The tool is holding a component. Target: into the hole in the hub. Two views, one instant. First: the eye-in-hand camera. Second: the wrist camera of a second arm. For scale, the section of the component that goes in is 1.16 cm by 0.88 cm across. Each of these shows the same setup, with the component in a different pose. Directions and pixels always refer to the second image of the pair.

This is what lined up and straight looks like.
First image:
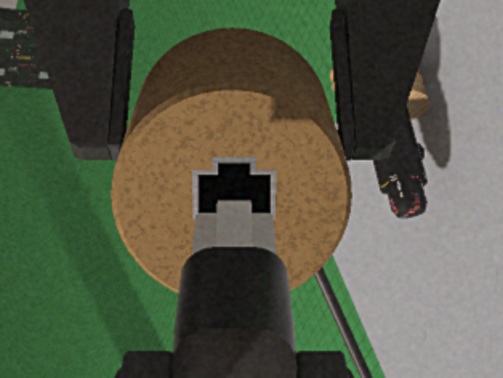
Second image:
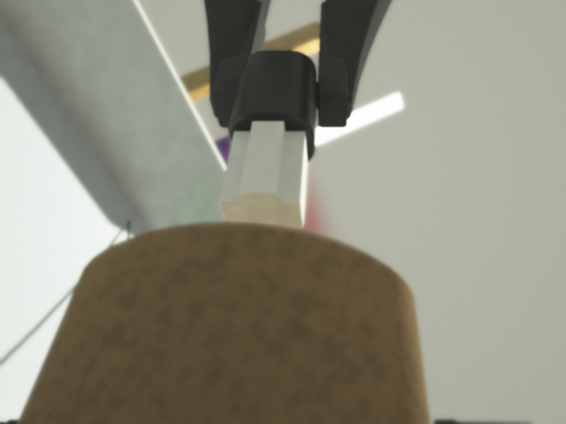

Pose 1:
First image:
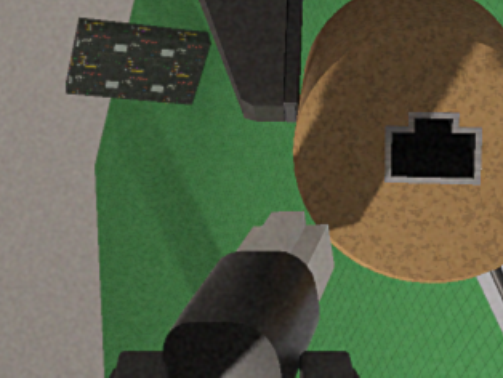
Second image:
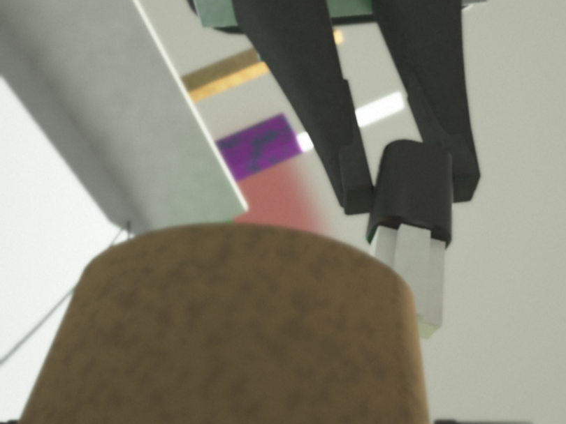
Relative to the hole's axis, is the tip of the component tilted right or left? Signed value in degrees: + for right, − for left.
-11.0
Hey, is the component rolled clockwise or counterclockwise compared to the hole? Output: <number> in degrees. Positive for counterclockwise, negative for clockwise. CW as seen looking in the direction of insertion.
8.6
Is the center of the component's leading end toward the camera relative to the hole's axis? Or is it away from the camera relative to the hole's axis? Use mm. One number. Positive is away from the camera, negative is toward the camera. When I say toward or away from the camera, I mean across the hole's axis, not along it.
14
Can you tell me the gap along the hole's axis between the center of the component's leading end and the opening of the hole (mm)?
3 mm
